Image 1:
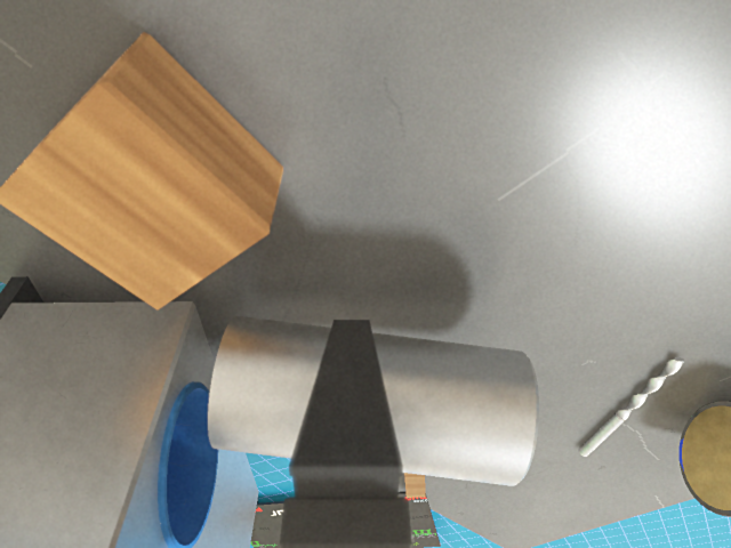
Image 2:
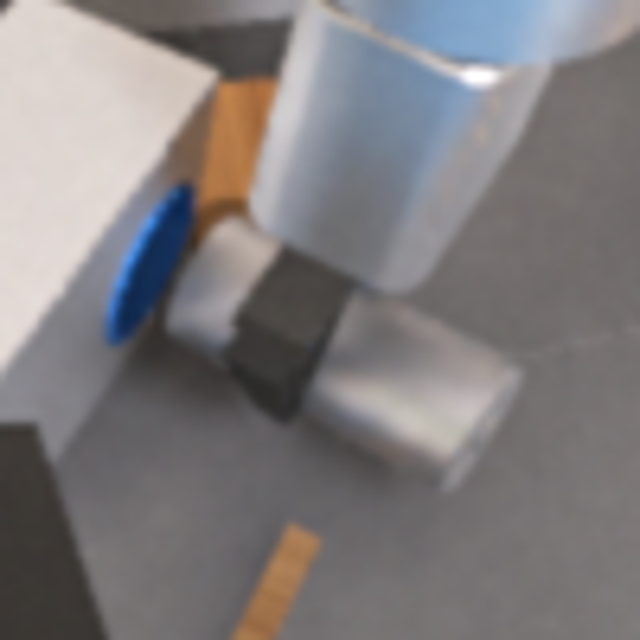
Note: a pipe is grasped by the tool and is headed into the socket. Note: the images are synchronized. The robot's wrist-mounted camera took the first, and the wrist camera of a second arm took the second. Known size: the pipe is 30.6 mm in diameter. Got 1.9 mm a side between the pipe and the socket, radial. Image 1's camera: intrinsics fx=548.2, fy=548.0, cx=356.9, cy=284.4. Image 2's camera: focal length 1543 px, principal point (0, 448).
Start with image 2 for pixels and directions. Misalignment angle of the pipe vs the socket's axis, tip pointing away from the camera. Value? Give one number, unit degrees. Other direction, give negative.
7
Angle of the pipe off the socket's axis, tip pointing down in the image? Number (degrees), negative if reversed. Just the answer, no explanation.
-3
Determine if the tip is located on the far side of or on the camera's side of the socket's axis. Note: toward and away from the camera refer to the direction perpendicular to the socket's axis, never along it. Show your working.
Image 2: tip at (207, 278), socket at (153, 266)
Image 1: tip at (227, 380), socket at (195, 463)
Let g be the gap along the axis, d the offset away from image 2's camera, and s the offset downward in image 2
s ≈ -2.6 mm
In image 2 it looks 11.8 mm out along the axis: 0.97 g + 0.23 d = 11.8
In image 1 it looks -18.4 mm across the axis (down is positive): -0.99 d - 0.13 s = -18.4
Solving: g = 7.7 mm, d = 18.9 mm
So: Far side
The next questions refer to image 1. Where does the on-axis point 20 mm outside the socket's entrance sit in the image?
(280, 463)
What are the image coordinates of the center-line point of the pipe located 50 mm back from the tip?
(440, 407)
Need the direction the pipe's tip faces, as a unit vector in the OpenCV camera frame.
[-0.99, -0.12, 0.01]
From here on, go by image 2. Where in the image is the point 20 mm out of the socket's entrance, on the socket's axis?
(238, 306)
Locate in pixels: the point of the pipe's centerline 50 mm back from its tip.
(406, 388)
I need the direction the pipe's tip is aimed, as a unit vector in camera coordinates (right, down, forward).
[-0.78, -0.50, 0.37]
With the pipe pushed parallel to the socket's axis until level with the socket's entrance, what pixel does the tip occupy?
(177, 263)
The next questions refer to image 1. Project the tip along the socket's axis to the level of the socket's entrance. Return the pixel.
(195, 380)
